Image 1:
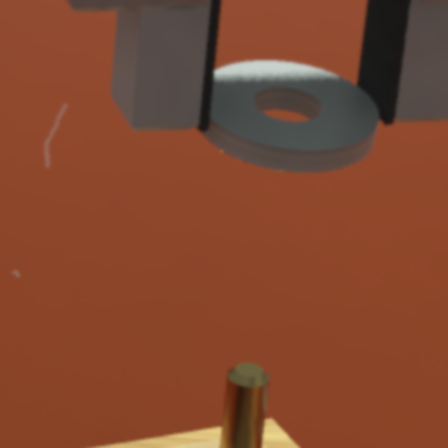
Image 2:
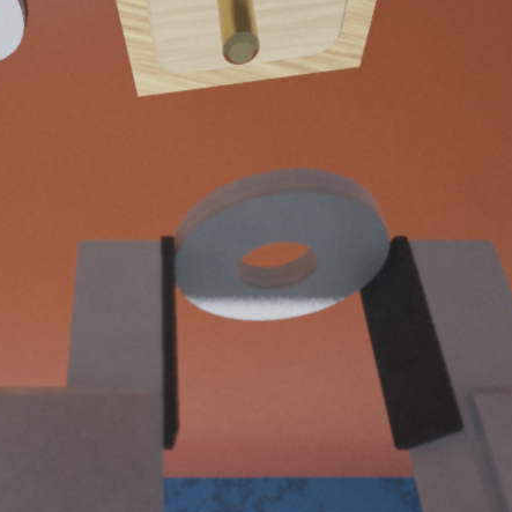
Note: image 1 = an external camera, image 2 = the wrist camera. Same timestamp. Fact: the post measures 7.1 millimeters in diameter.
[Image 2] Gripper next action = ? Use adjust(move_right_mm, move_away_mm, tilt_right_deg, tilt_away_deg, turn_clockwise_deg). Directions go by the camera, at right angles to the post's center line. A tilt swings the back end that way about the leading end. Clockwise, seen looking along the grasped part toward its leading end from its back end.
adjust(-0.9, 3.4, -2, 7, 0)
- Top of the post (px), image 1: x=249, y=369
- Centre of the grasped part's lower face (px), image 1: x=284, y=127
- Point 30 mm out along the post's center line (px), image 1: x=266, y=205
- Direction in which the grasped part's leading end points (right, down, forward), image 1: [-0.09, 0.88, 0.47]
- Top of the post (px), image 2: x=241, y=53
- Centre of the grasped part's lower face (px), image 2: x=272, y=243
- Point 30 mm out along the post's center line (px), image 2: x=257, y=176
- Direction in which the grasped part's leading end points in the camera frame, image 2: [0.01, -0.83, 0.56]
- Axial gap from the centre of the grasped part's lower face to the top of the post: 0.0452 m
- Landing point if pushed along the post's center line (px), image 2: x=244, y=35
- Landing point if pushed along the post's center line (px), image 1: x=256, y=380
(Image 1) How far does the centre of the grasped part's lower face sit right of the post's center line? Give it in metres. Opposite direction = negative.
0.0014
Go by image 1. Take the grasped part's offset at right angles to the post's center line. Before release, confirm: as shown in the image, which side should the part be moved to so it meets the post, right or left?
Left
